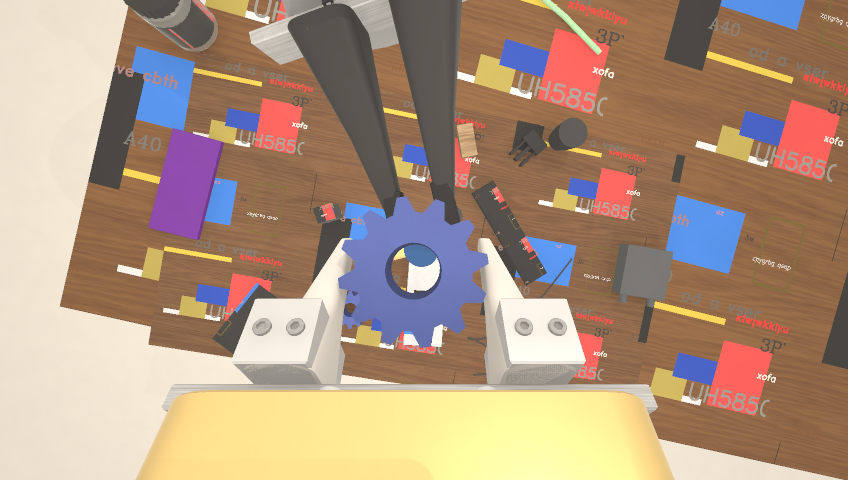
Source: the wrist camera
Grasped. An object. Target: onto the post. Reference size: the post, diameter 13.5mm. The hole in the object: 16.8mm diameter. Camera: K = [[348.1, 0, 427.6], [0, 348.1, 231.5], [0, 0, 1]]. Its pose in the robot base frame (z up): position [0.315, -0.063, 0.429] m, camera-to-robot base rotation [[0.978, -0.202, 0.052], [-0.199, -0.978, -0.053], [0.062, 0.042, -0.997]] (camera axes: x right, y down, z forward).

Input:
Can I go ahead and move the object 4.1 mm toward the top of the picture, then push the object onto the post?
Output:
No. Tilt the object's rear end 9° left and 12° toward the bottom of the picture, pivoting on its leading end. Then make that move, and guide it straight on.

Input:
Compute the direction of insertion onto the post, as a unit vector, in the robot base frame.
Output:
[0.23, 0.06, -0.97]

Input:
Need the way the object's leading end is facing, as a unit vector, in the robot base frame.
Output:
[0.04, -0.12, -0.99]

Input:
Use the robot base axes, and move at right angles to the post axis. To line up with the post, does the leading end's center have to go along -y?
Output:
no
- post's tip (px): (420, 249)
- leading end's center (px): (415, 268)
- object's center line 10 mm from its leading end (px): (414, 269)
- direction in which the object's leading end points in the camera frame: [0.00, 0.07, 1.00]

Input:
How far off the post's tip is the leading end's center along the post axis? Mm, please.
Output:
Hard to tell when looking along the axis: about 4 to 18 mm. A look from the side would settle it.
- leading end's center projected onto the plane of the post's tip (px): (422, 260)
